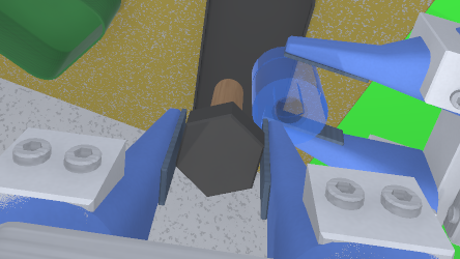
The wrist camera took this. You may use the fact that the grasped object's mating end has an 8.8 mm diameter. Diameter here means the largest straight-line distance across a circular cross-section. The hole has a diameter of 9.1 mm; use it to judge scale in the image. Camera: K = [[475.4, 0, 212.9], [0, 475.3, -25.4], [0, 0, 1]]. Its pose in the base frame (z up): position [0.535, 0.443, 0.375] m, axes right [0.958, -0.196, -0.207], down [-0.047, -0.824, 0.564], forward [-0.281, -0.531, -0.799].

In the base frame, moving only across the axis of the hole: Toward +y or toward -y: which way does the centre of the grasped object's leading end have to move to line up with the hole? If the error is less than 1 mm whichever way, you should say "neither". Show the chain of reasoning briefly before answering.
Move to the right ≈ 18.3 mm, along [0.98, -0.12, -0.16]
Move further from the camera ≈ 7.8 mm, along [-0.06, -0.95, 0.31]
y: 18.3 × -0.12 + 7.8 × -0.95 = -9.6 mm
Answer: -y
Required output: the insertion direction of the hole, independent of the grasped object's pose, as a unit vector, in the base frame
[-0.19, -0.30, -0.94]
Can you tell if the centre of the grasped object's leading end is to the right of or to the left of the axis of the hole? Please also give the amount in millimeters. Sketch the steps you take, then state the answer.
Tip at [228, 91], hole at [289, 112]
Gap along the axis ≈ 0.6 mm
Pushed straight in, it lands at [228, 90]
Its miss has a component of 60.0 px to the left
Scale that way ≈ 3.29 px/mm
Offset = 60.0 / 3.29 = 18.2 mm
Answer: Left, 18.2 mm
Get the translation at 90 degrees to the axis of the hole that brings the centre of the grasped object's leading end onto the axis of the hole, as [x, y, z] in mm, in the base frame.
[17.4, -9.5, -0.5]
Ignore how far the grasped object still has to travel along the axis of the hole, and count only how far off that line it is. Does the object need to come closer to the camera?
No.
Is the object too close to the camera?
Yes.
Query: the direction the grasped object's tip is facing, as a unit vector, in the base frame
[-0.18, -0.42, -0.89]
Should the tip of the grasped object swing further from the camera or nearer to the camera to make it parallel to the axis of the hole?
Nearer
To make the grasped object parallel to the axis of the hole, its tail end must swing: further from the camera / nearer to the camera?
Further
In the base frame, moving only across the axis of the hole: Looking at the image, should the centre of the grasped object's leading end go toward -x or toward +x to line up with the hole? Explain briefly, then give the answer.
Move to the right ≈ 18.3 mm, along [0.98, -0.12, -0.16]
Move further from the camera ≈ 7.8 mm, along [-0.06, -0.95, 0.31]
x: 18.3 × 0.98 + 7.8 × -0.06 = 17.5 mm
Answer: +x
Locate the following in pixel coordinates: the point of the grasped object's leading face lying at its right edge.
[240, 91]
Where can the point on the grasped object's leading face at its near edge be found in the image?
[228, 80]
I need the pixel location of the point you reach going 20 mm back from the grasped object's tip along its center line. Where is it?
[224, 121]
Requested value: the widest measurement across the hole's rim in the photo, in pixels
30 px
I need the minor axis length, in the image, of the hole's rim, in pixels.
26 px
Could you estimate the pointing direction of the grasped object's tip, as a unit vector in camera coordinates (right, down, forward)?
[0.09, -0.14, 0.99]
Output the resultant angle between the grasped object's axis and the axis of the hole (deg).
8°
